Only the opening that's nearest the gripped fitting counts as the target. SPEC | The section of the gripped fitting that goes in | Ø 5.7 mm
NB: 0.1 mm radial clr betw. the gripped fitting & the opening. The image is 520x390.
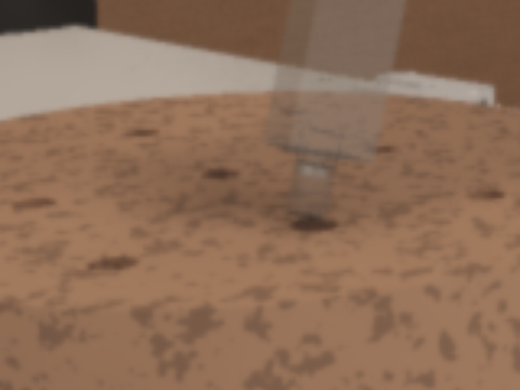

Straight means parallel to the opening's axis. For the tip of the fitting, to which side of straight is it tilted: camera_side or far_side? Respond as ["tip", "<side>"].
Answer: ["tip", "camera_side"]
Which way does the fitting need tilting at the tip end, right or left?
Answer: Right
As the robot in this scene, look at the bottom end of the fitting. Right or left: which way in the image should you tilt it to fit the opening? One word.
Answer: right
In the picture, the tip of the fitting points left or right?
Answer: left
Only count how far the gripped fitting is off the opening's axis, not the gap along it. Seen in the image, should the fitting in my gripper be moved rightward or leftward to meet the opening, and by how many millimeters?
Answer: Rightward, 1.1 mm
